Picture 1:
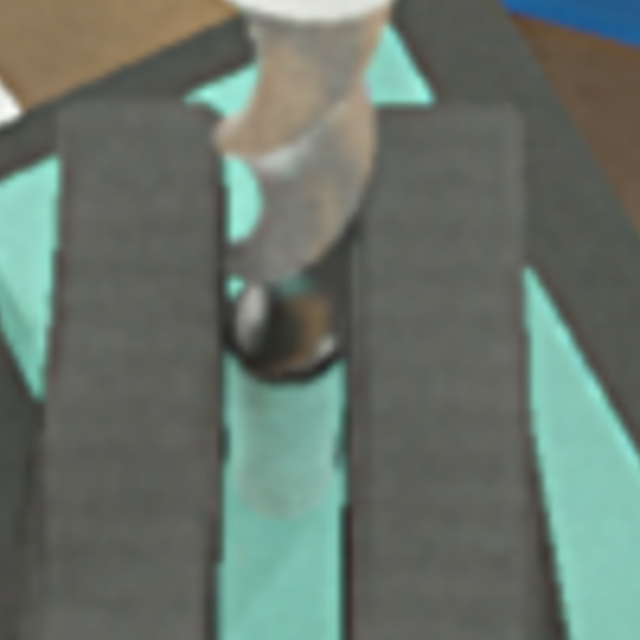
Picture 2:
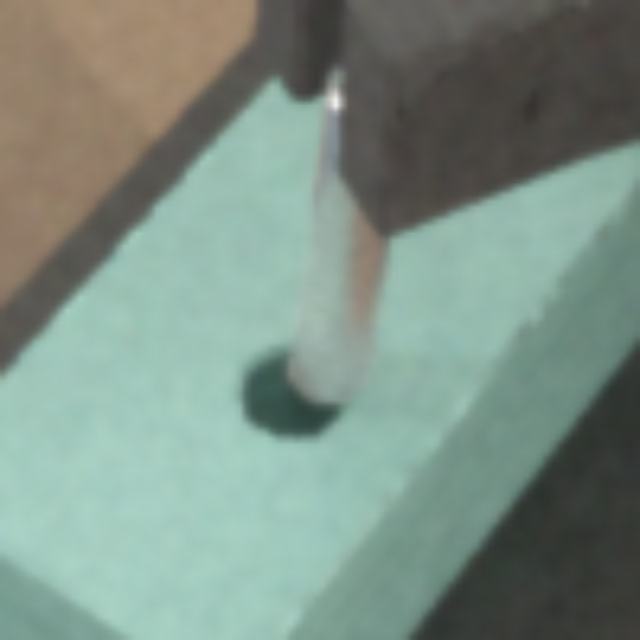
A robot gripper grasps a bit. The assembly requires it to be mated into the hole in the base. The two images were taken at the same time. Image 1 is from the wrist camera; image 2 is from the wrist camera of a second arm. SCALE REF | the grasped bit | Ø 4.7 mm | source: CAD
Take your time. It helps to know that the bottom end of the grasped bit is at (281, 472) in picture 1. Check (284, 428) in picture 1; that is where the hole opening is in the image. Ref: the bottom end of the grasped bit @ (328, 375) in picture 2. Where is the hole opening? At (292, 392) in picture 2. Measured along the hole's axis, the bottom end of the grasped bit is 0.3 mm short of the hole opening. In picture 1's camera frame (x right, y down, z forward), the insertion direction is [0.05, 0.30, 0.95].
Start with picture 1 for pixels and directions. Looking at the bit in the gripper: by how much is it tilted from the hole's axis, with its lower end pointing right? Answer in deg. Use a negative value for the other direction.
0
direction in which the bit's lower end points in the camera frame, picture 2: [-0.09, 0.73, 0.68]
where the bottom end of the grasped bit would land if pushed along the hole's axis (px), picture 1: (281, 474)
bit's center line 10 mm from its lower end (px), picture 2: (345, 265)
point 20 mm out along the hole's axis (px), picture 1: (288, 270)
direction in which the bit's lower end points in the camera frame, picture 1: [0.05, 0.23, 0.97]
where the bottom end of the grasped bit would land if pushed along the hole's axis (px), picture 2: (328, 378)
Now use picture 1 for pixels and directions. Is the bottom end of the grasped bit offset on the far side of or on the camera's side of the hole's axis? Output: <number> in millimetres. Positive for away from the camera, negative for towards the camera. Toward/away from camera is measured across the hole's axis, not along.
-2.3
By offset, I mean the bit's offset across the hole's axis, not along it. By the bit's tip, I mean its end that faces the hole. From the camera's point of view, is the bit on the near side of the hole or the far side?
The near side.
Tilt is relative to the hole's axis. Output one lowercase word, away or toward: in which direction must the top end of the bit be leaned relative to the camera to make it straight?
away
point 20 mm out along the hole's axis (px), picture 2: (298, 176)
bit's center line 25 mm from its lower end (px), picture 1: (286, 324)
